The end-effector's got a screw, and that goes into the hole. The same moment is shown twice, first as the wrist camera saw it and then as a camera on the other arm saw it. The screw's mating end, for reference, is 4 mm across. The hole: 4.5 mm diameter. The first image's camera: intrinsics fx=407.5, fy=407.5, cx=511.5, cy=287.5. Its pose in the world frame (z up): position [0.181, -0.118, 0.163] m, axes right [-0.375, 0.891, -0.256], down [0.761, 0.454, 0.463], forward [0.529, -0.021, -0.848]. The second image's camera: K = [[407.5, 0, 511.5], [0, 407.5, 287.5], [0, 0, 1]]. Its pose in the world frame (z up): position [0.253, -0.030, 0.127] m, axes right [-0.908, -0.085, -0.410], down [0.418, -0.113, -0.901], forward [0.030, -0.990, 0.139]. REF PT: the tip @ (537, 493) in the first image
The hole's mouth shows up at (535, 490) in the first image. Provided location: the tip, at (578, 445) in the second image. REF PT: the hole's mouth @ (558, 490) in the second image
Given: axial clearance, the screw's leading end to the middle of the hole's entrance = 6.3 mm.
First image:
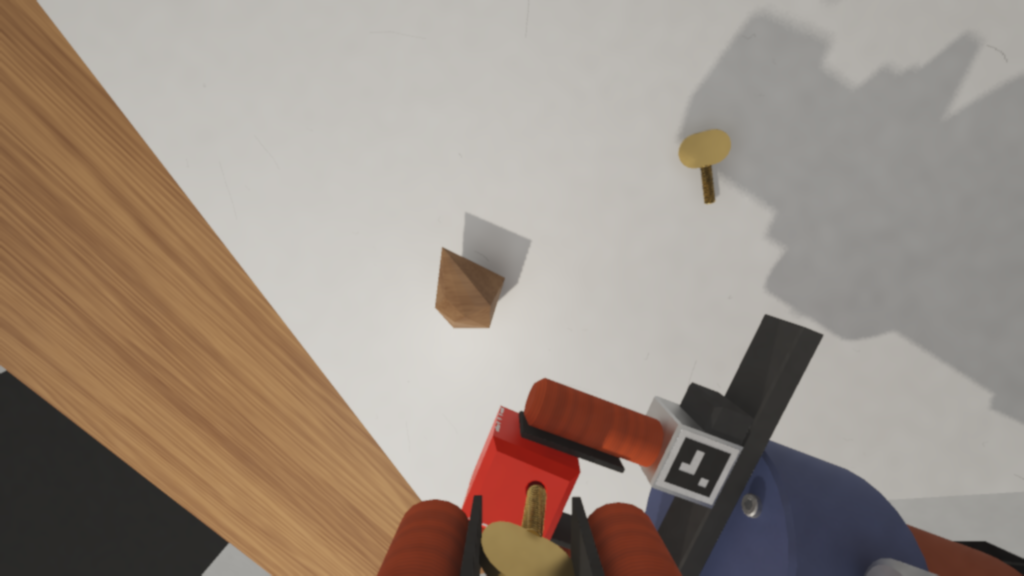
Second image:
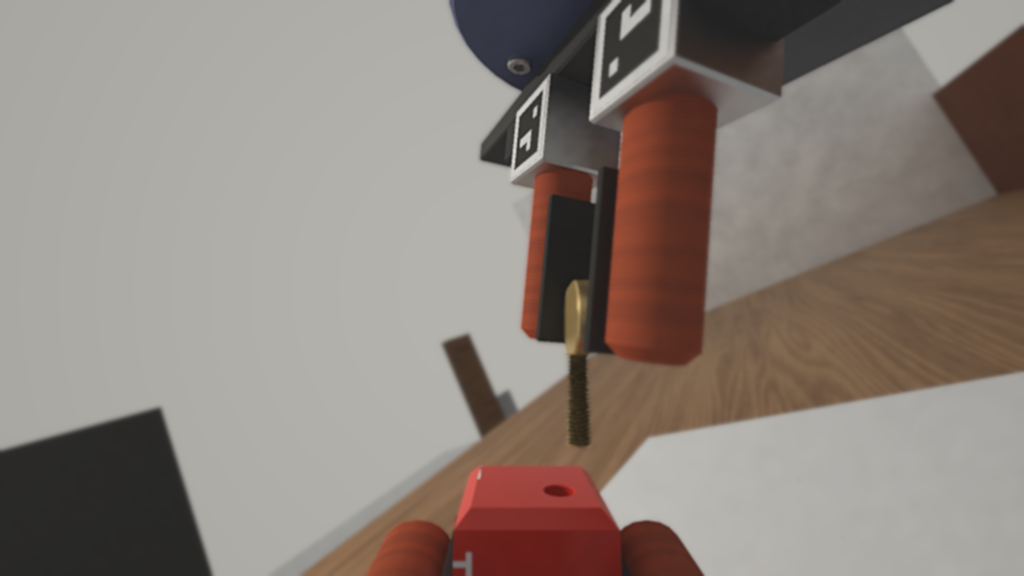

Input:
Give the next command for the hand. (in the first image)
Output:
Tilt the screw's rear end 4 deg right and 3 deg farther from the camera, pivoting on its tip. Shift the screw 3 mm farther from the camera. Then guide it straight in.
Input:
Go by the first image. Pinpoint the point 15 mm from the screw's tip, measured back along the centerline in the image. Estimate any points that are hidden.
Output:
(530, 543)
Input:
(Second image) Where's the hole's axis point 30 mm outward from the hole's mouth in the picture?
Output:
(556, 291)
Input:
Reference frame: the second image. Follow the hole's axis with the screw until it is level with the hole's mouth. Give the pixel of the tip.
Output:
(579, 488)
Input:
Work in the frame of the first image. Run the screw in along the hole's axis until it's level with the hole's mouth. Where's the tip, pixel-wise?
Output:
(537, 476)
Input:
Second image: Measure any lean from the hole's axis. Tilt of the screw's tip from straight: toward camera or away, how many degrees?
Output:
Toward, 4°
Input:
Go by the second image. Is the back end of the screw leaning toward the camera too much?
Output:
No
